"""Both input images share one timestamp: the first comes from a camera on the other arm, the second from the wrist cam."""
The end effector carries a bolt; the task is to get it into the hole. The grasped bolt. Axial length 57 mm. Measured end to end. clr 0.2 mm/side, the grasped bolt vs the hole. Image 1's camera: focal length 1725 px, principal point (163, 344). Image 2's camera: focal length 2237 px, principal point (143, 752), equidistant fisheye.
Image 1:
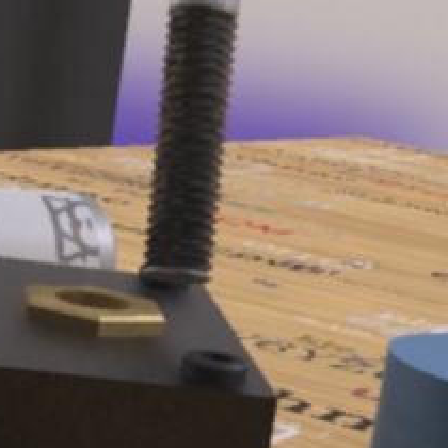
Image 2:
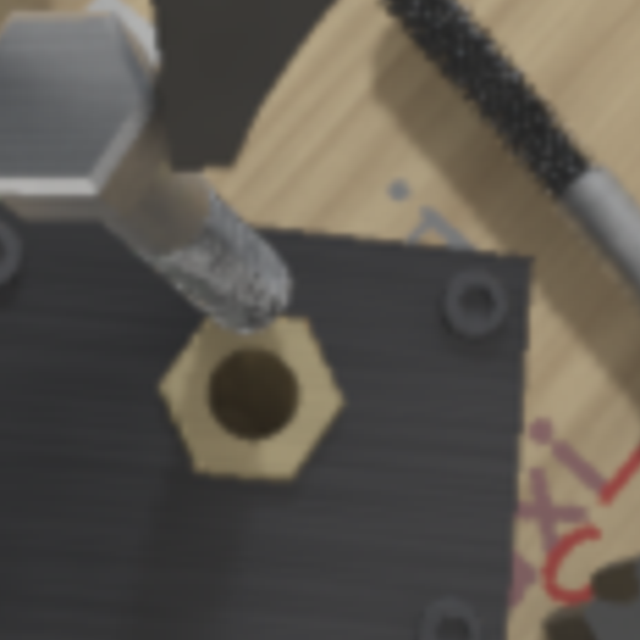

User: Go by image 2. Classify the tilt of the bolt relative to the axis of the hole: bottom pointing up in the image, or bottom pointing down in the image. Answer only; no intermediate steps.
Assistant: Down

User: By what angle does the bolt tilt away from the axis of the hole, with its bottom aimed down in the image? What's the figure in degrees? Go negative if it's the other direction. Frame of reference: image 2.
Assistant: 1.6

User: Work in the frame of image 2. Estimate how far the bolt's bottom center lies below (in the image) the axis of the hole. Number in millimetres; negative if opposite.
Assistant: -9
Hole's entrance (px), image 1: (94, 300)
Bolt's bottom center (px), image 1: (176, 278)
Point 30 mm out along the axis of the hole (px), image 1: (134, 17)
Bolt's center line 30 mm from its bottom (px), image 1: (204, 9)
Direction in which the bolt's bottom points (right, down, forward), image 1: [-0.10, 0.99, -0.11]
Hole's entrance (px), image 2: (253, 394)
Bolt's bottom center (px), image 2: (248, 291)
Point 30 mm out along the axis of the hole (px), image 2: (294, 333)
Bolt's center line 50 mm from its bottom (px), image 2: (81, 128)
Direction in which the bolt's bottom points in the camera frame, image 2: [0.27, 0.03, 0.96]
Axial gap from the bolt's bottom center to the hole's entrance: 3 mm
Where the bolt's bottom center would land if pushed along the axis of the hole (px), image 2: (244, 298)
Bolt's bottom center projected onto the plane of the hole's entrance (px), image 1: (172, 307)
